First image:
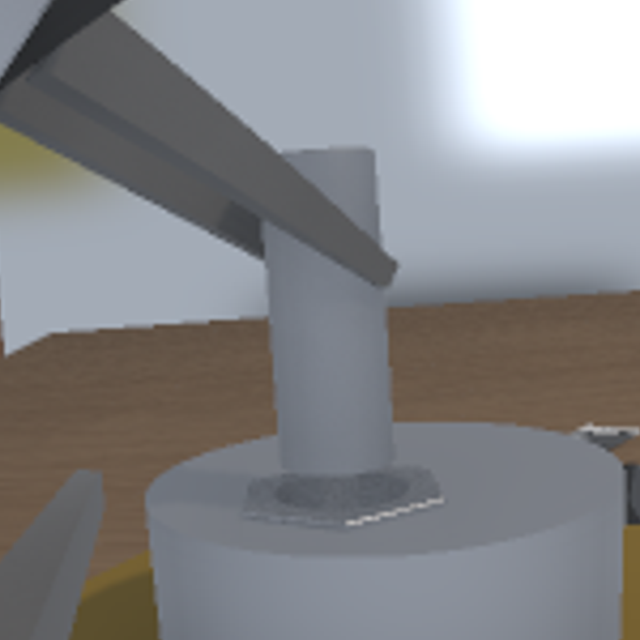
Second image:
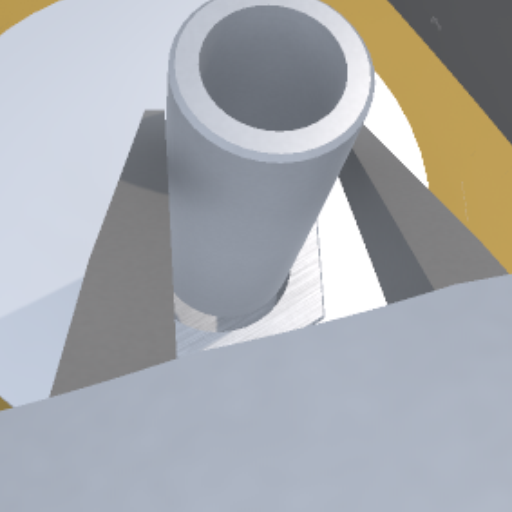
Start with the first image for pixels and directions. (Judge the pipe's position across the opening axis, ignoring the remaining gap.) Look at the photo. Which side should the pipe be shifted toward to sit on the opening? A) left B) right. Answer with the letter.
B
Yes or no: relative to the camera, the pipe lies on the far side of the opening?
No
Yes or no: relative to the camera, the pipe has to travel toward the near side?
No
